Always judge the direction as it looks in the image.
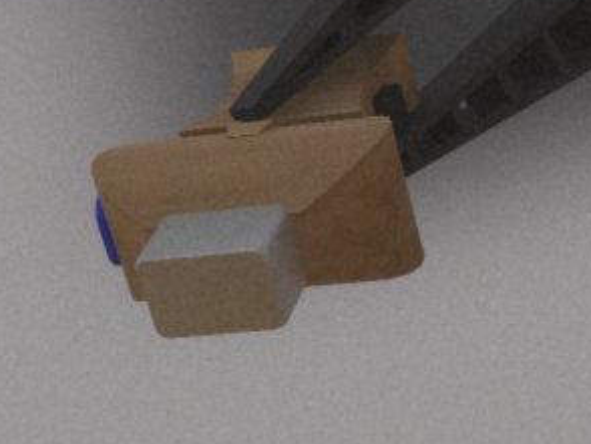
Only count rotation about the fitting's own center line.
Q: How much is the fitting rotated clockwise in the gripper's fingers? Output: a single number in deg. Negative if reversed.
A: 15.1

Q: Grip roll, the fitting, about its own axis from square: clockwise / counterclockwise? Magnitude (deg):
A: 15.1 degrees clockwise
